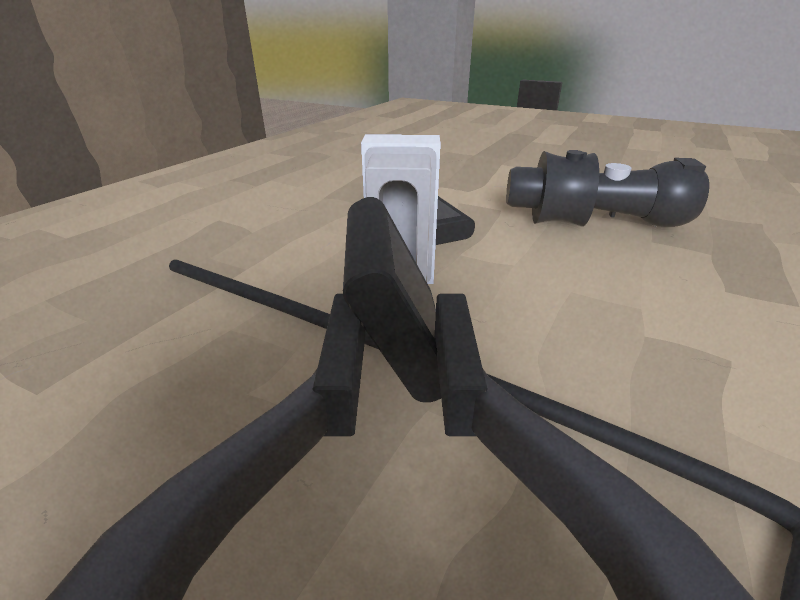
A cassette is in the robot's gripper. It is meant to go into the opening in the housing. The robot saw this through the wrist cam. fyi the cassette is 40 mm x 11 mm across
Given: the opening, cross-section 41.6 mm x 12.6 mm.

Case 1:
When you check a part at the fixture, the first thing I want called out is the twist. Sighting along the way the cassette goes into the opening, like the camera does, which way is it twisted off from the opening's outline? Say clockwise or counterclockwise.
counterclockwise
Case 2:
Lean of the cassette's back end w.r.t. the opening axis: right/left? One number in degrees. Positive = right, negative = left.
+7
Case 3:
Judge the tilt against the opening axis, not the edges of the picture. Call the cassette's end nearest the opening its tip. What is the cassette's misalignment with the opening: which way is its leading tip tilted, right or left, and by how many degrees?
Left, 7 degrees
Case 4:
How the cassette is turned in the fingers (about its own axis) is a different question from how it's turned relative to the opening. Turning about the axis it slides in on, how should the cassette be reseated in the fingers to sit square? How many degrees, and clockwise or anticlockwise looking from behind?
26 degrees clockwise
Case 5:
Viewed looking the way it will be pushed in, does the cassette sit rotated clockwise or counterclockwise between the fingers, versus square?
counterclockwise
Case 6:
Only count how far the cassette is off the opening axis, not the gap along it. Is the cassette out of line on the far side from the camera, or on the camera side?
On the camera side, 5 mm.
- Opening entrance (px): (398, 240)
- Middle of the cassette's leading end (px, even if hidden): (392, 256)
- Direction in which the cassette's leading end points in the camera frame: [-0.08, -0.55, 0.83]
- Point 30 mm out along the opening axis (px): (392, 286)
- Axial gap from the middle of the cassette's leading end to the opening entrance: 21 mm
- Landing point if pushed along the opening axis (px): (396, 228)
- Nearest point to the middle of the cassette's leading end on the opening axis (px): (394, 270)
